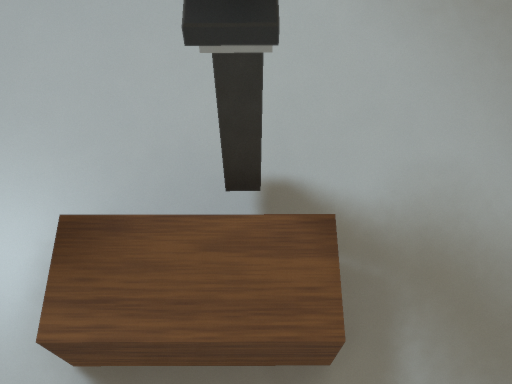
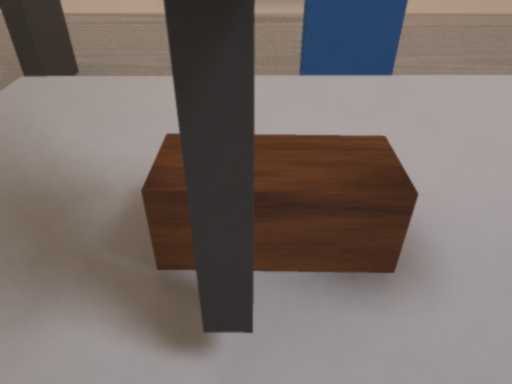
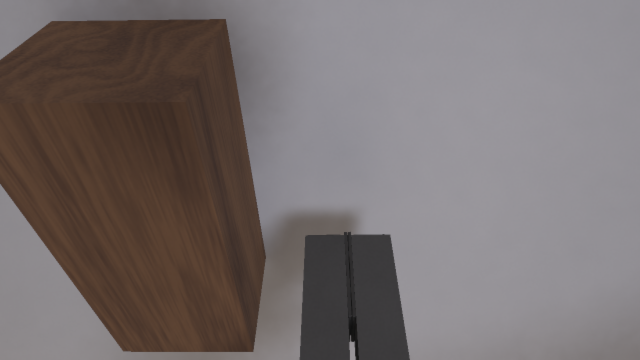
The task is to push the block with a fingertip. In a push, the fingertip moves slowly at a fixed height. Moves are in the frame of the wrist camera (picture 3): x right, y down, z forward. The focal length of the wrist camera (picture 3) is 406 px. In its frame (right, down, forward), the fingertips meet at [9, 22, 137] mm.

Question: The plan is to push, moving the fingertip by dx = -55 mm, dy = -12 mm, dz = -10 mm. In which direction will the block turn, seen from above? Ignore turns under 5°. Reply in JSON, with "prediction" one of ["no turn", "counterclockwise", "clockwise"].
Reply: {"prediction": "no turn"}

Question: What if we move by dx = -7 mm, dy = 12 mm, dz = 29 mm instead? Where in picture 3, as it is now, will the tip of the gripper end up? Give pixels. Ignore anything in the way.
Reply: [324, 264]

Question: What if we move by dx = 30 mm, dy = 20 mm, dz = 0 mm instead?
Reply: [435, 304]

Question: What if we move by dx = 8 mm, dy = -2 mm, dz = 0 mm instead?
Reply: [371, 239]

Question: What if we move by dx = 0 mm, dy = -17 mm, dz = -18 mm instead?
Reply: [351, 198]

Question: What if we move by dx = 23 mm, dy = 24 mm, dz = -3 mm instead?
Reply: [417, 319]

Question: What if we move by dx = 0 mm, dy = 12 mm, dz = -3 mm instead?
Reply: [347, 282]

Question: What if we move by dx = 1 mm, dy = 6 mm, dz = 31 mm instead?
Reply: [343, 248]

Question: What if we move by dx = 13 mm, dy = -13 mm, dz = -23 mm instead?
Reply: [397, 212]
